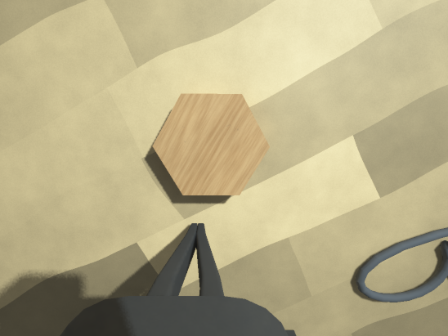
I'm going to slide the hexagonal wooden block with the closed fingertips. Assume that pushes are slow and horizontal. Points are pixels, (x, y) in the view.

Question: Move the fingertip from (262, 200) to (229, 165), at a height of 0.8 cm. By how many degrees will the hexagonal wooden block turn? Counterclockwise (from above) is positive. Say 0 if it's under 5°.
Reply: 0
